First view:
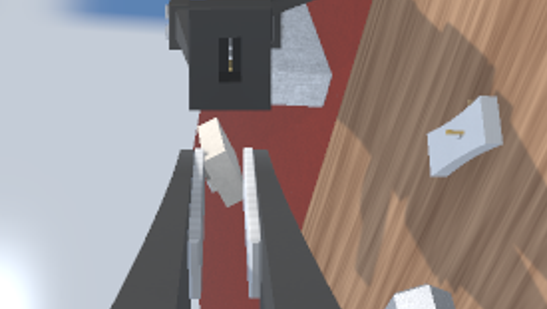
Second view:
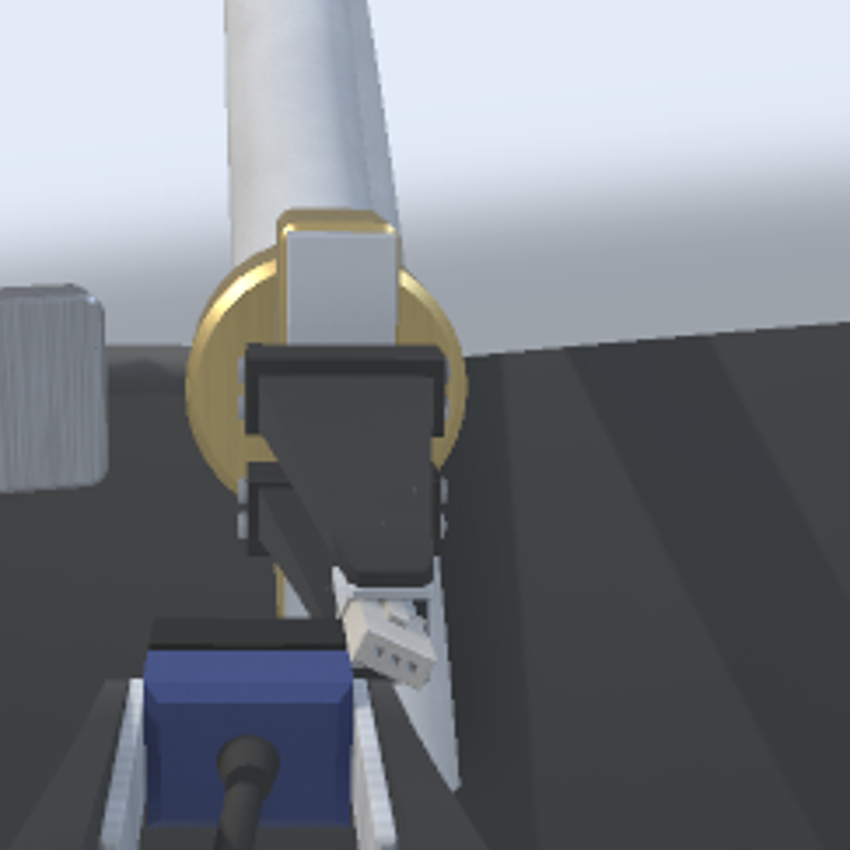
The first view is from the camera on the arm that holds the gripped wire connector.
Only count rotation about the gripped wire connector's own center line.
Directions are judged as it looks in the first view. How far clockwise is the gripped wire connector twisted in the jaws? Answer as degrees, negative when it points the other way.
-25.6
